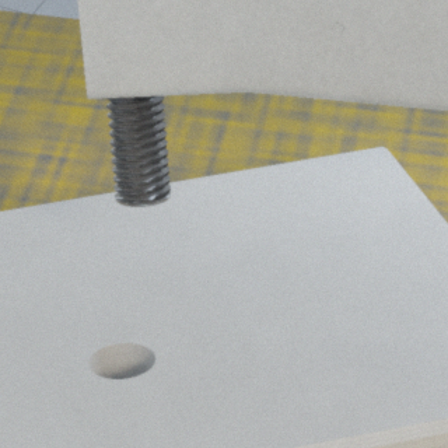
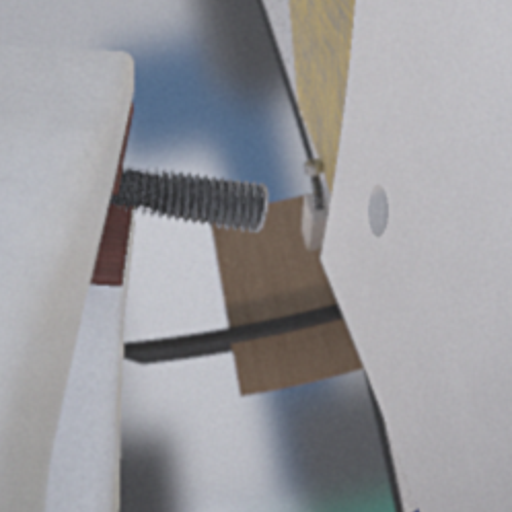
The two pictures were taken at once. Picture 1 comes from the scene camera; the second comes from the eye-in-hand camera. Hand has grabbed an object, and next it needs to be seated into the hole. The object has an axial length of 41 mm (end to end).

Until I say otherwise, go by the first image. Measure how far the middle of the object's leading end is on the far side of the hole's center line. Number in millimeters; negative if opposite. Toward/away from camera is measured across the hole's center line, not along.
5
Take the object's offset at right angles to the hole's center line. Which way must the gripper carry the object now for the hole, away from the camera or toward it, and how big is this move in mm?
Toward the camera, 5 mm.
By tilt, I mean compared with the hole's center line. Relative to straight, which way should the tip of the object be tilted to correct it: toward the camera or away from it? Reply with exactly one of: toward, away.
away
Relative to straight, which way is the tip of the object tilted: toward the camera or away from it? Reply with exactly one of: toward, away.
toward
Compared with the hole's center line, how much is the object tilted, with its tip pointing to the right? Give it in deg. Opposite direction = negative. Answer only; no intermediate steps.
-0.5
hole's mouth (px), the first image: [122, 360]
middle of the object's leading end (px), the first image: [143, 198]
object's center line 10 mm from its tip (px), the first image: [137, 128]
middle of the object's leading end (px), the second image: [260, 208]
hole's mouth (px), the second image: [377, 210]
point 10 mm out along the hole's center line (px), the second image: [324, 212]
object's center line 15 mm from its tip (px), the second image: [165, 194]
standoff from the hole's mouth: 22 mm
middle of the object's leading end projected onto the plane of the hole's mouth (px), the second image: [394, 204]
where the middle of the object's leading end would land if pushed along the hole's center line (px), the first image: [155, 338]
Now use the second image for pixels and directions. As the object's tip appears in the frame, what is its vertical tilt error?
Tip tilted down
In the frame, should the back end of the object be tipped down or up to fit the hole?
down
